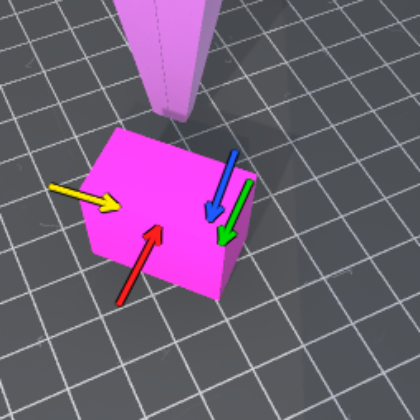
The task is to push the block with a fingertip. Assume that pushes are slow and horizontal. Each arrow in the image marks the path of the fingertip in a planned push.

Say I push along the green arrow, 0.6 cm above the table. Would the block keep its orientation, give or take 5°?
No.
